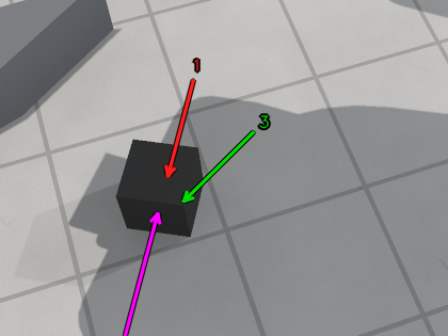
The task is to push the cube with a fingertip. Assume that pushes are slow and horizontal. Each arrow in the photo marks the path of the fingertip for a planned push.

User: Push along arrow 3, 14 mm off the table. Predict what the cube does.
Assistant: It slides, and turns clockwise by about 45° (seen from above).
